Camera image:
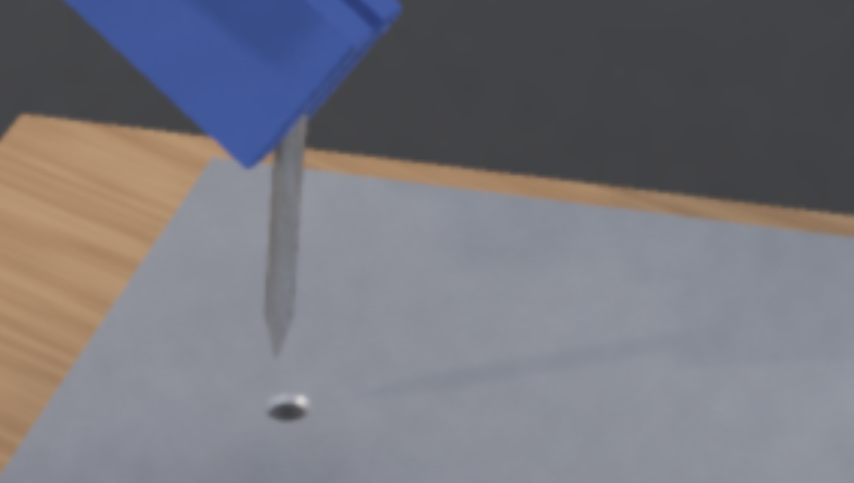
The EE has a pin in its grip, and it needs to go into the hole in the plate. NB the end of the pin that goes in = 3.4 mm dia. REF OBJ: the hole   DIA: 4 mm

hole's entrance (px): [287, 407]
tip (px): [276, 356]
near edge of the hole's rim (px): [287, 417]
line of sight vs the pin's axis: 65.9°
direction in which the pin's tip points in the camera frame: [0.00, 0.89, 0.46]
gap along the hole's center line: 6.5 mm
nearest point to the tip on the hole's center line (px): [287, 359]
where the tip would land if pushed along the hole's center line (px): [277, 404]
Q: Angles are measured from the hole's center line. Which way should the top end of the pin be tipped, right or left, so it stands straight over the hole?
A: It should be tipped left.
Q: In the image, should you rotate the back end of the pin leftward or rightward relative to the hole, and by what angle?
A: Leftward, 4.0°
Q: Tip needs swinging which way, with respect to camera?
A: Away from the camera.
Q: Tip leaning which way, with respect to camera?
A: Toward the camera.
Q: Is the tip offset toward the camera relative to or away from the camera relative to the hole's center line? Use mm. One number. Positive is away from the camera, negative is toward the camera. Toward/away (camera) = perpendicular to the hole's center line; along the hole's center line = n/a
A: 0.6
